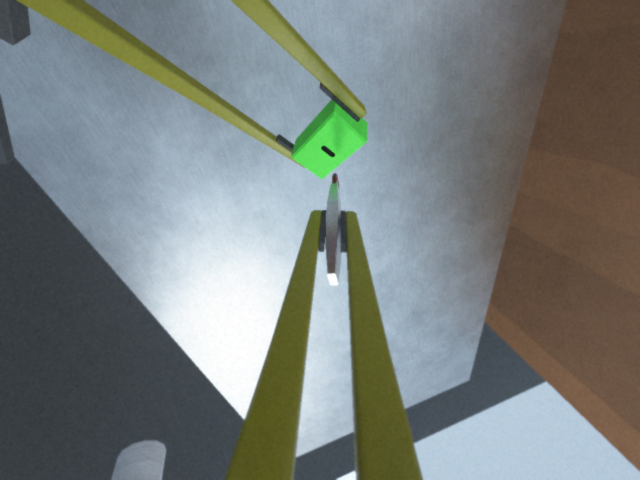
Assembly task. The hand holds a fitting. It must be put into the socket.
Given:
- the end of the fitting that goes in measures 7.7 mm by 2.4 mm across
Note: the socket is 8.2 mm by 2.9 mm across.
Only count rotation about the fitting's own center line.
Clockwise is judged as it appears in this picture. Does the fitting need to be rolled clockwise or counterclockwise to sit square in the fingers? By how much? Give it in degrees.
clockwise, 12 deg
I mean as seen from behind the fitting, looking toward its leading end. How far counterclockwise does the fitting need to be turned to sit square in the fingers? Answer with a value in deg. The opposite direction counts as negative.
-12
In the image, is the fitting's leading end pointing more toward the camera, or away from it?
away
